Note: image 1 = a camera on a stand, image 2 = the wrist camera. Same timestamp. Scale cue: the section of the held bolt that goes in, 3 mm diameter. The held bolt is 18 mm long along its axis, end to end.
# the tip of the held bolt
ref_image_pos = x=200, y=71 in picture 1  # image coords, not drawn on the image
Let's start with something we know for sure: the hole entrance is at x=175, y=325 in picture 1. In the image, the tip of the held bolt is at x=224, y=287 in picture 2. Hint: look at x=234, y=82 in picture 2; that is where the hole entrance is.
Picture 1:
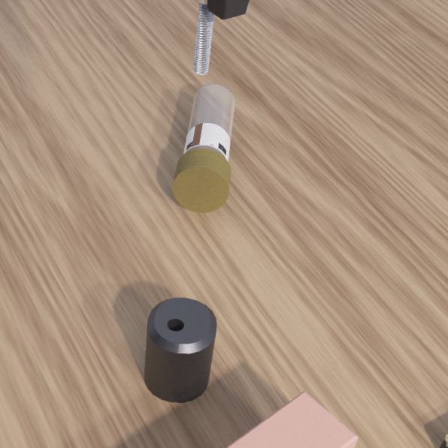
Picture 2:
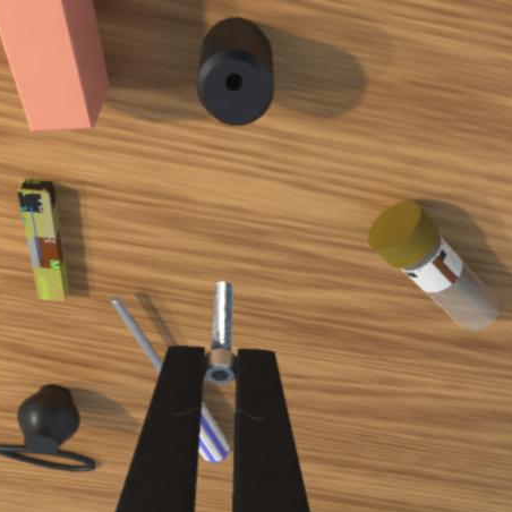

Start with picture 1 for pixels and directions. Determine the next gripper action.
It's lined up and straight, so slide it straight in.
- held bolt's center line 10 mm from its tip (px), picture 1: x=205, y=23
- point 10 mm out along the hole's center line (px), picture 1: x=178, y=297
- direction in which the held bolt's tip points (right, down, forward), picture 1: [-0.10, 0.71, 0.70]
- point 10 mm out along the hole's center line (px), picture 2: x=233, y=101
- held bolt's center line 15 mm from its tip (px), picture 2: x=220, y=360
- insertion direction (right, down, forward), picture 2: [0.08, -0.75, 0.65]
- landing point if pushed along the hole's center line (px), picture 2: x=234, y=82
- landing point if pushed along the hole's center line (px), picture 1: x=175, y=325
